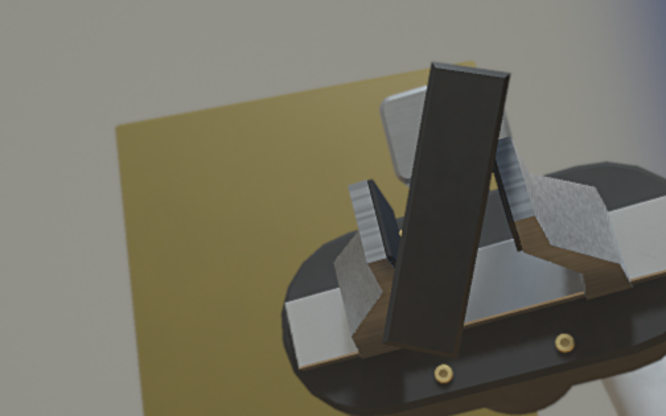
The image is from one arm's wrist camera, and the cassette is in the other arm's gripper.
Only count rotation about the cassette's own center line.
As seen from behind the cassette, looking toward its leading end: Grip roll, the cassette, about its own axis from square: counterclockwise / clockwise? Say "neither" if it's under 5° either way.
counterclockwise
